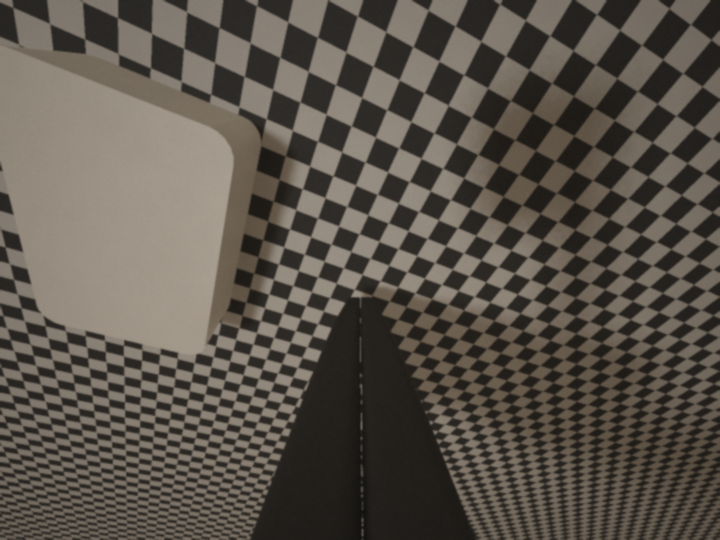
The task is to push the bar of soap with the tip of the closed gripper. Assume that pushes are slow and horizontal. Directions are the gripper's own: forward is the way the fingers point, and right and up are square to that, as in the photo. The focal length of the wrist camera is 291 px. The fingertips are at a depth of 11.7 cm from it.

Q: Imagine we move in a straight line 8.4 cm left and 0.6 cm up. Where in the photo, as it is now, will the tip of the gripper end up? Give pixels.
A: (145, 292)

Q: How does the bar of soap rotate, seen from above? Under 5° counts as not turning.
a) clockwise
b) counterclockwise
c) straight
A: a
